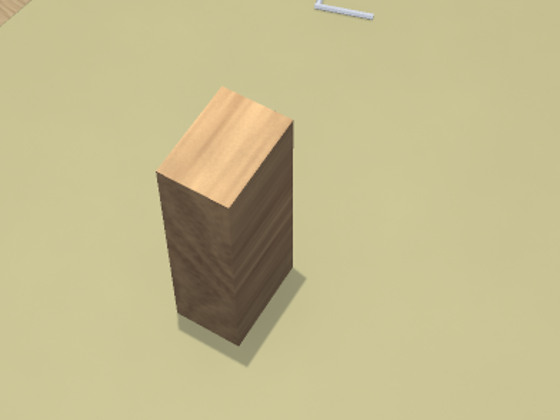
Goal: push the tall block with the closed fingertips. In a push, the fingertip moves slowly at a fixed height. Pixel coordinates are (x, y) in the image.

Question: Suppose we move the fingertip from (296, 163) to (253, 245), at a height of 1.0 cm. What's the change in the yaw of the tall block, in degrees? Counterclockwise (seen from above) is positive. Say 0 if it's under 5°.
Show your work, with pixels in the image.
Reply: In the image, it goes mostly down.
The center of mass is at (230, 223). Projected to the push's height, it's at (234, 278).
The push's line passes through the center of mass.
Pushing down, through the center of mass, slides it with almost no turn.
Answer: 0
